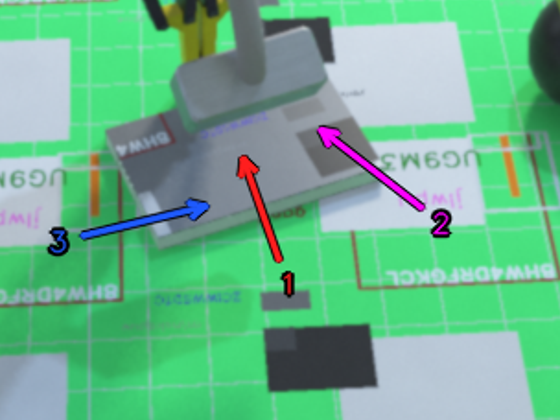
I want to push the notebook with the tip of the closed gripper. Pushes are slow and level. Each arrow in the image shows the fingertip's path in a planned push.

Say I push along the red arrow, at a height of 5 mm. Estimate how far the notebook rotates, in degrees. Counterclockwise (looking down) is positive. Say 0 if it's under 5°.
0
